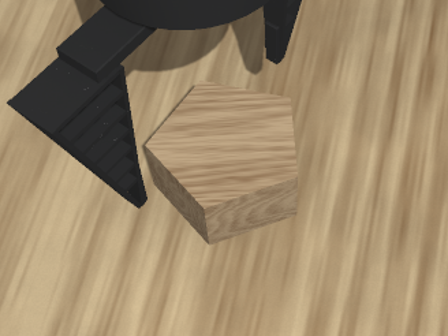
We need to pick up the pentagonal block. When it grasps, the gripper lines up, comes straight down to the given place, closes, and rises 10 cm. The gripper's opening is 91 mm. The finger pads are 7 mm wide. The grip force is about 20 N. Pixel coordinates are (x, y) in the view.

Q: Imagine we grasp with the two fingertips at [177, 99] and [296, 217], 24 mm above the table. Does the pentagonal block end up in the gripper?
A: Yes.
